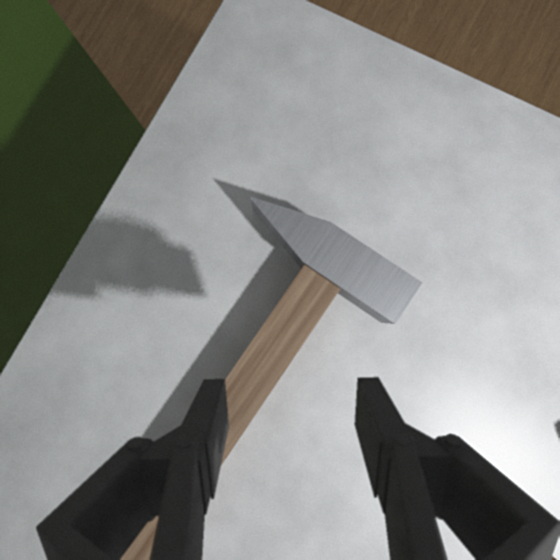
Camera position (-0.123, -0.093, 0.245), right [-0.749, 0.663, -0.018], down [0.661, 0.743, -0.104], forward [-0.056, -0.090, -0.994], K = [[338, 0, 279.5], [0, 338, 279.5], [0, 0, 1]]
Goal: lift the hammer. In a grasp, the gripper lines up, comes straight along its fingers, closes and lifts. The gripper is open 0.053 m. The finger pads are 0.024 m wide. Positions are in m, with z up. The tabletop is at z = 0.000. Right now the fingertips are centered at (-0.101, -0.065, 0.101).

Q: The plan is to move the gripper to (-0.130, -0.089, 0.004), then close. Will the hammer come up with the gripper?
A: No.

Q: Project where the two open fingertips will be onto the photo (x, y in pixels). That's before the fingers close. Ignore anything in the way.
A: (259, 313) and (333, 312)

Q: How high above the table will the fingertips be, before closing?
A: 0.004 m
